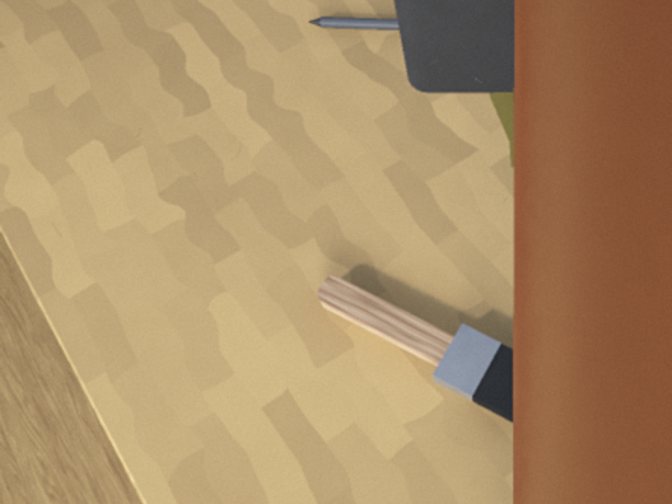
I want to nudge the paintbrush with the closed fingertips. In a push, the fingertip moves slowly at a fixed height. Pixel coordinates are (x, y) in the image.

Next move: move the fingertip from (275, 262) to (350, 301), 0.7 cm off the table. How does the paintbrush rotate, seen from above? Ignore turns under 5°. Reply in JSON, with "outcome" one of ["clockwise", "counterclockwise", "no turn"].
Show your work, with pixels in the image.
In the image, it goes mostly right.
The center of mass is at (451, 353).
The push's line passes through the center of mass.
Pushing right, through the center of mass, slides it with almost no turn.
Answer: {"outcome": "no turn"}
